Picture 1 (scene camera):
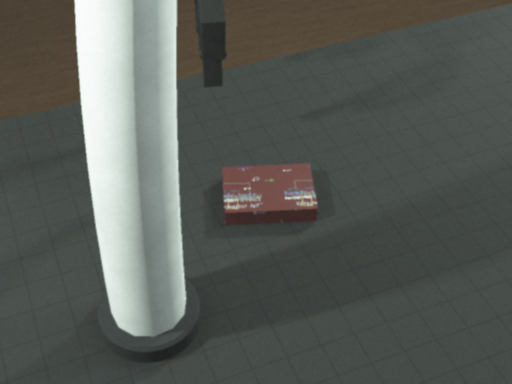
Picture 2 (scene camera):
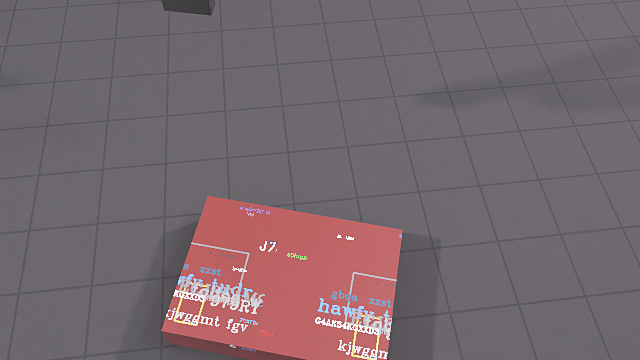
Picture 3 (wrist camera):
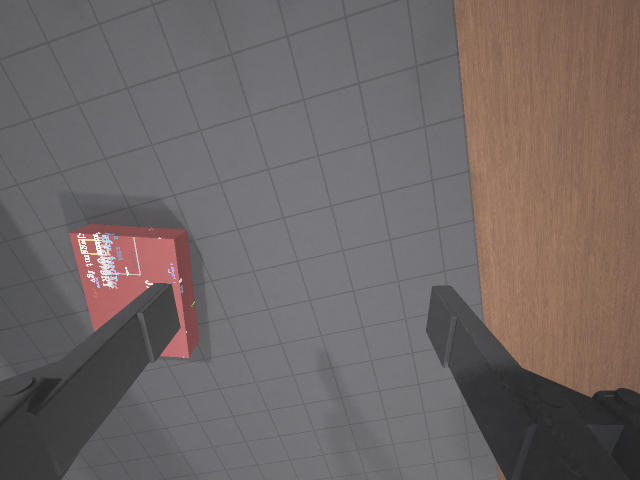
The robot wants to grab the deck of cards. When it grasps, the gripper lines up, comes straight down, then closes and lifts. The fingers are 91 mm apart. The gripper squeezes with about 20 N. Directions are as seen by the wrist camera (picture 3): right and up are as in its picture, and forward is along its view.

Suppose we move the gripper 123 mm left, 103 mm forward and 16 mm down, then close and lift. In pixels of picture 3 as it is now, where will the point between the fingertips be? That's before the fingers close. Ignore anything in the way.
[135, 296]

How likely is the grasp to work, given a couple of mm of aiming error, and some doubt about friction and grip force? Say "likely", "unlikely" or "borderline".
likely

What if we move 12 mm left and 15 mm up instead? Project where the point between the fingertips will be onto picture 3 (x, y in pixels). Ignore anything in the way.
[268, 266]

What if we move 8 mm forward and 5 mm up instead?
[302, 289]

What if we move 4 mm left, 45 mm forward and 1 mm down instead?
[299, 290]

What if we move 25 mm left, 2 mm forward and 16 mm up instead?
[233, 262]
